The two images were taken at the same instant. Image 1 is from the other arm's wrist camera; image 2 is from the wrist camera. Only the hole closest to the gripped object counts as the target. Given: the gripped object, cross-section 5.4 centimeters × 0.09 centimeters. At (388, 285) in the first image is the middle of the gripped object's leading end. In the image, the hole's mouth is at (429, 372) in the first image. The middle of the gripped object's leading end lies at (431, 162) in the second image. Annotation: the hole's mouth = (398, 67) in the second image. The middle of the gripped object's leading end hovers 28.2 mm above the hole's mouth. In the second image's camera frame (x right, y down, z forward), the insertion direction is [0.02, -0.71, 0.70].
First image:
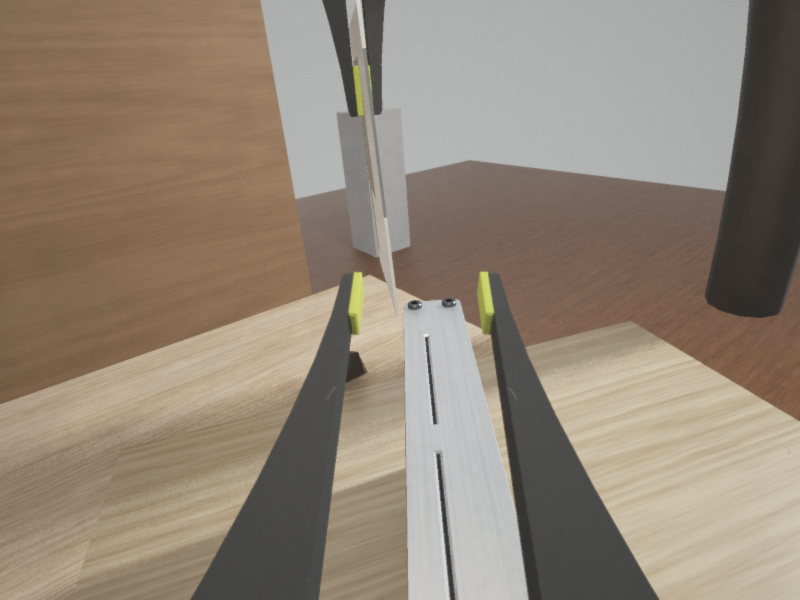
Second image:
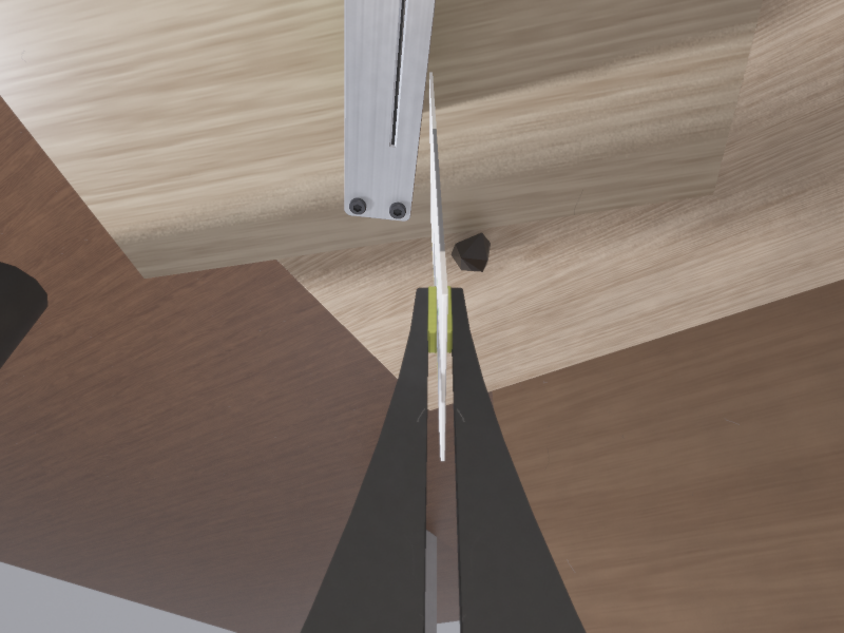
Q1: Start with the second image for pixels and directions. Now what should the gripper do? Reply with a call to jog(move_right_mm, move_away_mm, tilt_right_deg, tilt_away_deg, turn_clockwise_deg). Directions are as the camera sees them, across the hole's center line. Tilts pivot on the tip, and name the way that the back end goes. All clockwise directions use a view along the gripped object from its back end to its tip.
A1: jog(-12.5, -17.5, -2, -1, 8)
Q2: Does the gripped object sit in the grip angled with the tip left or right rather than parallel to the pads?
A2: left
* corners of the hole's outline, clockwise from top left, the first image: (424, 336), (427, 336), (436, 420), (432, 421)
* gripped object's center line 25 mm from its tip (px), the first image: (379, 219)
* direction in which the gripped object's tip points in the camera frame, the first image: [0.11, 0.90, 0.42]
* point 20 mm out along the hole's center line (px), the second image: (395, 91)
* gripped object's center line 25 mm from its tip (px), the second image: (434, 209)
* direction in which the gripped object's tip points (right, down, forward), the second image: [-0.01, -0.73, 0.68]
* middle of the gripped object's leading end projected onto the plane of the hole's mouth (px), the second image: (432, 122)
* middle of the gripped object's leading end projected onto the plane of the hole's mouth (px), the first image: (394, 350)
